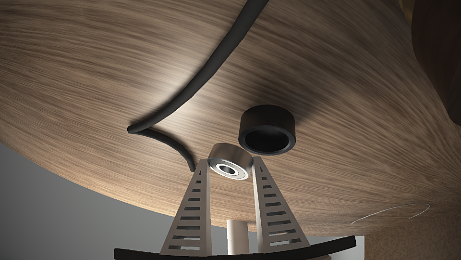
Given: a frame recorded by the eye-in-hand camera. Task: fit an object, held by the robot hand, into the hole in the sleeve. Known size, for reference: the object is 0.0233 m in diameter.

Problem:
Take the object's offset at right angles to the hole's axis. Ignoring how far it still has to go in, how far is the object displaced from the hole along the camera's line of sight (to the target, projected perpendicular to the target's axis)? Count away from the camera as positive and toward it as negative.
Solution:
+5 mm
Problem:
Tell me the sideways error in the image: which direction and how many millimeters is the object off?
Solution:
Left, 17 mm
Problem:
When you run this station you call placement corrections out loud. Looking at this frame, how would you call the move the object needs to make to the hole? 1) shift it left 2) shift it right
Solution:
2
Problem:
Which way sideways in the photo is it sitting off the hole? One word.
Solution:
left
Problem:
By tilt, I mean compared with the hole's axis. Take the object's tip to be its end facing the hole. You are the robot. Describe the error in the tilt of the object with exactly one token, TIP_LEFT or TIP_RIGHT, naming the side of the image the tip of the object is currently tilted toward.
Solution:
TIP_RIGHT
